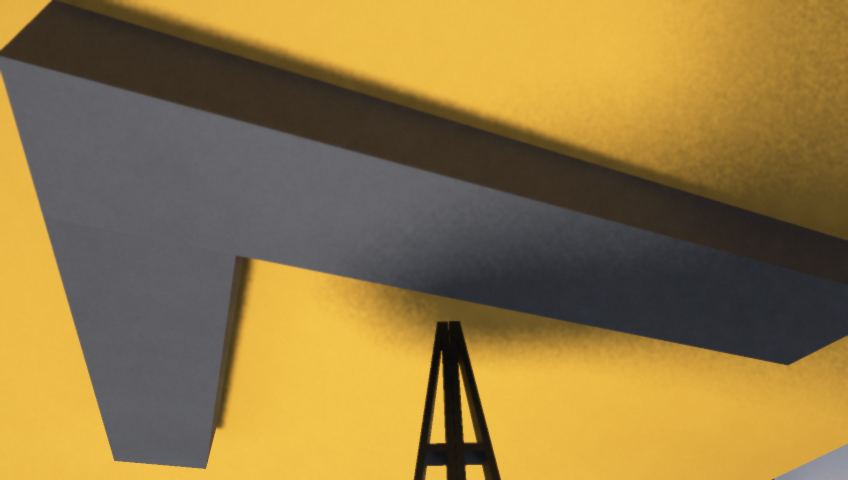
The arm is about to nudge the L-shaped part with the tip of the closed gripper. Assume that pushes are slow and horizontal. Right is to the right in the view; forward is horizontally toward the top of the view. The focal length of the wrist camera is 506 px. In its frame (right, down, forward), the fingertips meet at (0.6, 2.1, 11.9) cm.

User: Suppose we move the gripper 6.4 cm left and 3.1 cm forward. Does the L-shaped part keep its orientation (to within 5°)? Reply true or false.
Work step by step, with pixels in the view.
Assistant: The push goes from (448, 328) to (111, 246).
In the view, it goes mostly left.
The center of mass is at (334, 303).
The push's line passes through the center of mass.
Pushing left, through the center of mass, slides it with almost no turn.
Answer: true
